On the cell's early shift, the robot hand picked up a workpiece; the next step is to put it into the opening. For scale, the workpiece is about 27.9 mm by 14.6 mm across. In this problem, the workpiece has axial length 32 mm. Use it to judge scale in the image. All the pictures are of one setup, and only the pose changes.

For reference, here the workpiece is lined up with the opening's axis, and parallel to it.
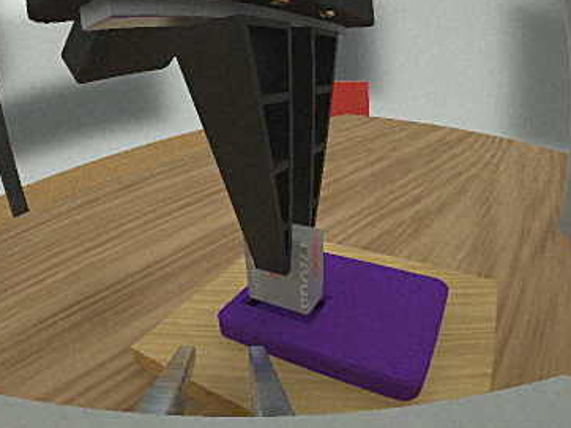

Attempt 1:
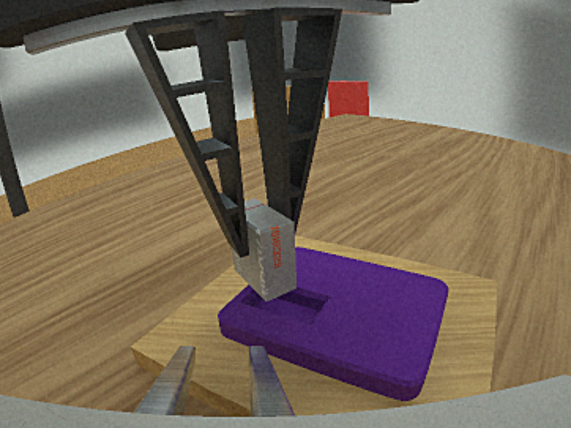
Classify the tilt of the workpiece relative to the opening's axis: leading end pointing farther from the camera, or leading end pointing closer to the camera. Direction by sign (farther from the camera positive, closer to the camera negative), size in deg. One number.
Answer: 3

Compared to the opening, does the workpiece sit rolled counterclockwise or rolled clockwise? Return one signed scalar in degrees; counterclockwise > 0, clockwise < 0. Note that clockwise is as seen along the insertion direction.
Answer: -28

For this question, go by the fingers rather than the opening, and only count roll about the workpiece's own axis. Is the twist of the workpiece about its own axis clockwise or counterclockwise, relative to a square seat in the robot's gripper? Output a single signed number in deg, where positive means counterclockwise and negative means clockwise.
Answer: 5
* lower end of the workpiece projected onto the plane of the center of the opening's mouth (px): (265, 293)
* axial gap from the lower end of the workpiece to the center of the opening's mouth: 6.9 mm

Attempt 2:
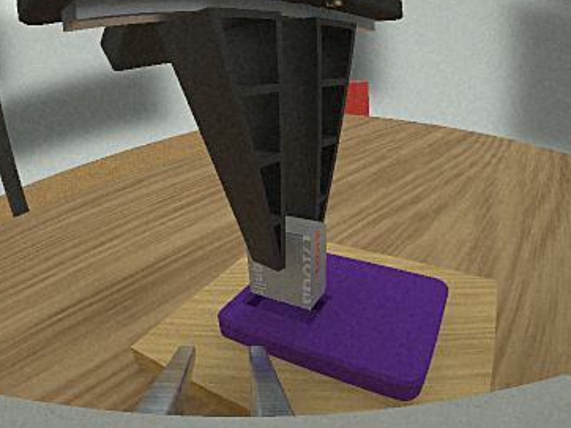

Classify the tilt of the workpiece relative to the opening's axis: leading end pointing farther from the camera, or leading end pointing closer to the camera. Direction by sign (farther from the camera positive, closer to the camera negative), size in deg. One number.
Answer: 0

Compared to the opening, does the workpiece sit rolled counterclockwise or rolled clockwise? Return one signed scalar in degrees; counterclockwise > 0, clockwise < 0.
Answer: 0

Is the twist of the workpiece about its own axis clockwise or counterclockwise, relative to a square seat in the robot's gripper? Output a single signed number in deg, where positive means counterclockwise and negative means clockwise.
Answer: 12
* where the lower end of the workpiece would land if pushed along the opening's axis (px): (288, 300)
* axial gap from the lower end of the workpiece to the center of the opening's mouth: 3.7 mm

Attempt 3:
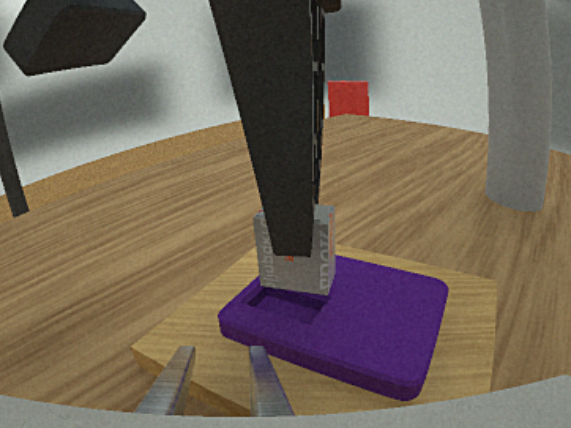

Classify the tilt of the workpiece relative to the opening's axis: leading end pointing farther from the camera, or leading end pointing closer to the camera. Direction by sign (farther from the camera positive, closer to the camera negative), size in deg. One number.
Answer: 2

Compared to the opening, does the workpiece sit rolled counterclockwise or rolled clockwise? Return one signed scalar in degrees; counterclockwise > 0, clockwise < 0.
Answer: 11

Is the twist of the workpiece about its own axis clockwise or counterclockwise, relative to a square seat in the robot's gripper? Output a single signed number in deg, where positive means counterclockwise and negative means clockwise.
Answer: -8
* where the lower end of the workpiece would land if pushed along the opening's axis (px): (298, 300)
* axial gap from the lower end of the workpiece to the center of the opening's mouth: 9.5 mm

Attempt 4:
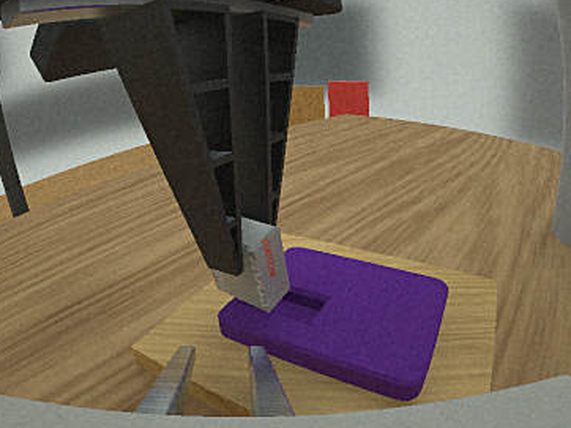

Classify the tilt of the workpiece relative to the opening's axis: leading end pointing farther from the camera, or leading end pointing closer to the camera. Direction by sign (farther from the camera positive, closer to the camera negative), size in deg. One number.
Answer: 10

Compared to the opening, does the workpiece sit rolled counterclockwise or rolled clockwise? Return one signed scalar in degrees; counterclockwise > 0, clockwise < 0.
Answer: -7

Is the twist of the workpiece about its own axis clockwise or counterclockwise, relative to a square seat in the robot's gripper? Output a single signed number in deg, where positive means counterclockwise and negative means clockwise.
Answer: -7
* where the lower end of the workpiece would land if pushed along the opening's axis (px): (254, 303)
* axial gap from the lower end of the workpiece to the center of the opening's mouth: 6.8 mm

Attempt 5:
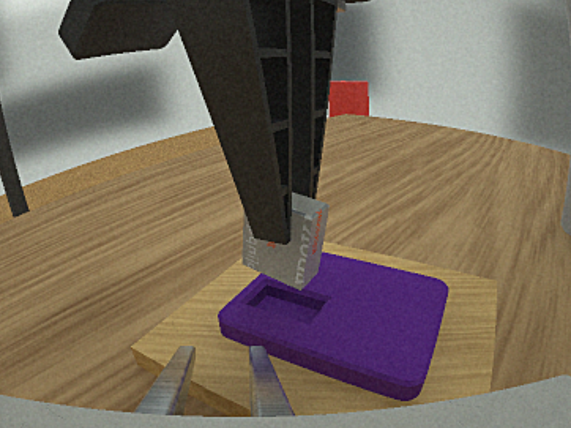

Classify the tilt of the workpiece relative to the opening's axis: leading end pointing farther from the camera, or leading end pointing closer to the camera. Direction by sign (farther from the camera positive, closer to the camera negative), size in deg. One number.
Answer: 5

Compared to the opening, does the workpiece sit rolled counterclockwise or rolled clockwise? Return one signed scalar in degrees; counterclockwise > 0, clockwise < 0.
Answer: -2

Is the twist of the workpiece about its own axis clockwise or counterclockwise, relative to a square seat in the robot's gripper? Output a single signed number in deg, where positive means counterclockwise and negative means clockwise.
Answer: -2
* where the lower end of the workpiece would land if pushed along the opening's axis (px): (281, 298)
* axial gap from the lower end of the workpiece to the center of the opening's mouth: 14.2 mm

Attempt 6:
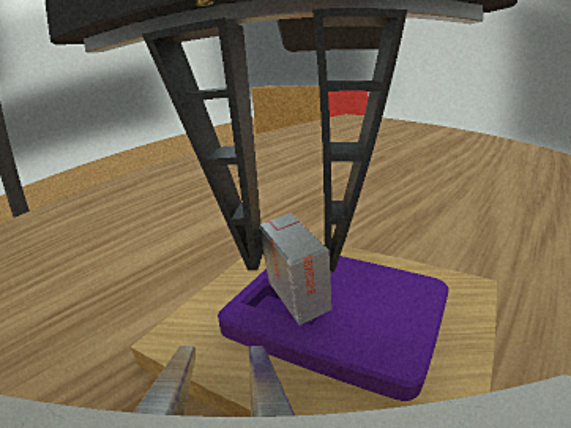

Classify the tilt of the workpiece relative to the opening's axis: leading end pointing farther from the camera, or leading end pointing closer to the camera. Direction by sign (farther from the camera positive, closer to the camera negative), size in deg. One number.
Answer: 10

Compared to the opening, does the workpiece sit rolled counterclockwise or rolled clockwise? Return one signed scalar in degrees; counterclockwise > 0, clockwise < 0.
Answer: -36

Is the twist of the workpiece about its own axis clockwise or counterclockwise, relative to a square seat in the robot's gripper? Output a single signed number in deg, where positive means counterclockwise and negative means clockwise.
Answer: 32
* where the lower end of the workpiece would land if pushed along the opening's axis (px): (299, 304)
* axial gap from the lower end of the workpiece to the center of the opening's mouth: 3.7 mm

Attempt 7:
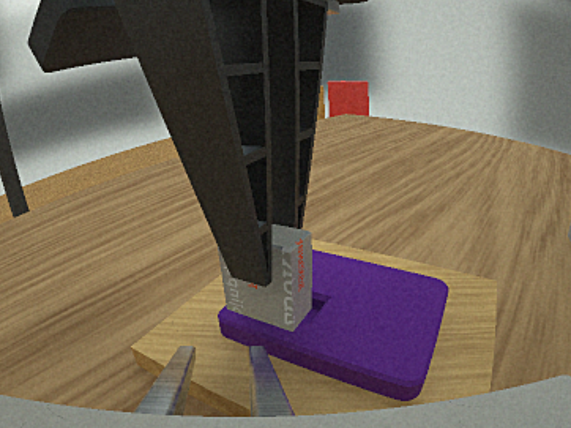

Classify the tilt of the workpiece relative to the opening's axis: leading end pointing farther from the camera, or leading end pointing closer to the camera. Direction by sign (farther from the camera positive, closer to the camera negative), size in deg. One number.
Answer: 0

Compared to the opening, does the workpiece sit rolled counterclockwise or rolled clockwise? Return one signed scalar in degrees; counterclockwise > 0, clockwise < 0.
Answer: 0

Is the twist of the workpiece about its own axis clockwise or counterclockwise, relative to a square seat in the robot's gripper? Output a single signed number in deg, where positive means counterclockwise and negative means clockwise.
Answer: 0
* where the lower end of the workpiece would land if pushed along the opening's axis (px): (270, 330)
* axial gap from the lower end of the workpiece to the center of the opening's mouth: 9.8 mm
